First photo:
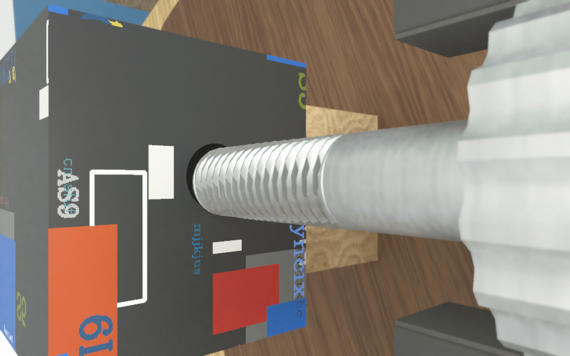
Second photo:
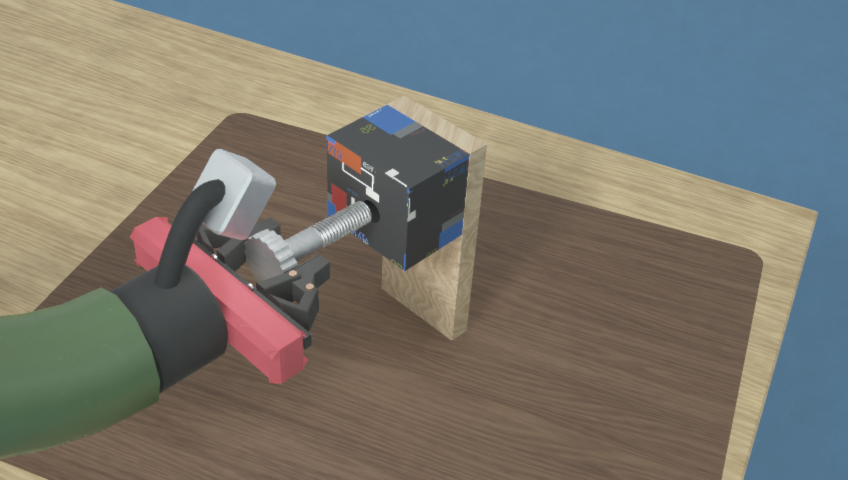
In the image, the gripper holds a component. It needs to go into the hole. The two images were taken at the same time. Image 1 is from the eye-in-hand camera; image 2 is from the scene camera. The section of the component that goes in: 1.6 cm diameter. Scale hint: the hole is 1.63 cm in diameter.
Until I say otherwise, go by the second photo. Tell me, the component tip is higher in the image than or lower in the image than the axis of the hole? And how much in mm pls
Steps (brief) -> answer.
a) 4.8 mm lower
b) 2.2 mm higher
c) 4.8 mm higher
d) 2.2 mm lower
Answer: Leading end at [363, 211], hole at [371, 211]
Gap along the axis ≈ 5.3 mm
Pushed straight in, it lands at [369, 208]
Its miss has a component of 3.4 px toward the top of the picture
Scale that way ≈ 1.55 px/mm
Offset = 3.4 / 1.55 = 2.2 mm
Final answer: b

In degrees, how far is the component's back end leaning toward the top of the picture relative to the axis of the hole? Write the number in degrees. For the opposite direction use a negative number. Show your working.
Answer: Leading end at [363, 211]
50 mm back along its center line: [304, 244]
If it were straight, that would be at [304, 246]
The difference has a component of 1.7 px toward the top of the picture
At about 1.63 px/mm, that's 1.7 / 1.63 = 1.0 mm
Its back end leans asin(1.0 / 50) = 1° that way, so its leading end points toward the bottom of the picture
Final answer: 1

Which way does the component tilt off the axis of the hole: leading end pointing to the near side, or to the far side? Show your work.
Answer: If it were straight, the component would be seen about 58° from end-on
It's seen about 56° from end-on
Its back end leans 58 - 56 = 2° to the near side, so its leading end points to the far side
Final answer: far side
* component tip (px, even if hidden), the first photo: [221, 181]
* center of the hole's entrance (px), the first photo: [216, 176]
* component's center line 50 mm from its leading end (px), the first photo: [397, 181]
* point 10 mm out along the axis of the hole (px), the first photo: [239, 176]
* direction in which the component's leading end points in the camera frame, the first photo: [-0.62, 0.01, 0.78]
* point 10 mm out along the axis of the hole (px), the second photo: [359, 218]
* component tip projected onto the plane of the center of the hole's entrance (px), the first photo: [209, 181]

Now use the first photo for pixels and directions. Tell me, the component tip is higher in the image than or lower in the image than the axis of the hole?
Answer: lower
